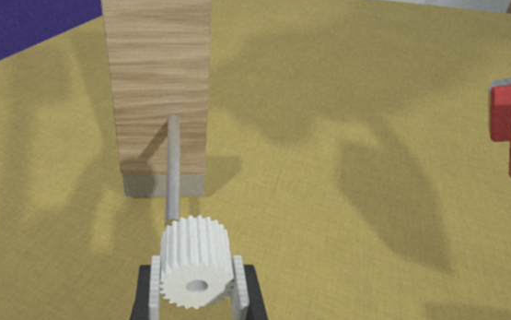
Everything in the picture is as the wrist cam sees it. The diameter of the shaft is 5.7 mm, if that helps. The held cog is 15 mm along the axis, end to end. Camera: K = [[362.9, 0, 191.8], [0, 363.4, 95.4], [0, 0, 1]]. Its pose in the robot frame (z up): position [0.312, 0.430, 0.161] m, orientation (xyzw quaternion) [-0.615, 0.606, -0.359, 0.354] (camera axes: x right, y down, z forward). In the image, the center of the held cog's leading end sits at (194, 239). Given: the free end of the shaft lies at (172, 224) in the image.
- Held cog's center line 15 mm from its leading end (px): (197, 285)
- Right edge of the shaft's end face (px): (180, 224)
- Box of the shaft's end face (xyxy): [164, 218, 180, 229]
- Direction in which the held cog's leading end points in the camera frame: [-0.04, -0.49, 0.87]
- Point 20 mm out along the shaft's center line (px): (171, 277)
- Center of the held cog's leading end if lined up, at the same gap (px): (171, 260)
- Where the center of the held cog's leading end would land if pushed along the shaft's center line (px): (192, 204)
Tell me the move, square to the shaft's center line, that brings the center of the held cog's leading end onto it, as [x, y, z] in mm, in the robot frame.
[-0.3, 7.1, -9.6]
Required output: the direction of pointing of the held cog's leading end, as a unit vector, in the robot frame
[1.00, 0.04, 0.00]
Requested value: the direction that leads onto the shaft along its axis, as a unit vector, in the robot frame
[1.00, 0.04, 0.00]
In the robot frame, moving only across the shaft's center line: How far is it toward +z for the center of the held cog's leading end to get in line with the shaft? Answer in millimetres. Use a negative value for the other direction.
-9.6
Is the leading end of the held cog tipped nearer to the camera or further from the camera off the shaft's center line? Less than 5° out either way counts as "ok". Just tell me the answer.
ok
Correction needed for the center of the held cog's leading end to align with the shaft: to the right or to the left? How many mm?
Left, 7.2 mm
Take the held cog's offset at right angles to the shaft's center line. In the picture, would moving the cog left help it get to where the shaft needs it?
Yes
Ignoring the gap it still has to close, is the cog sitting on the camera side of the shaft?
Yes
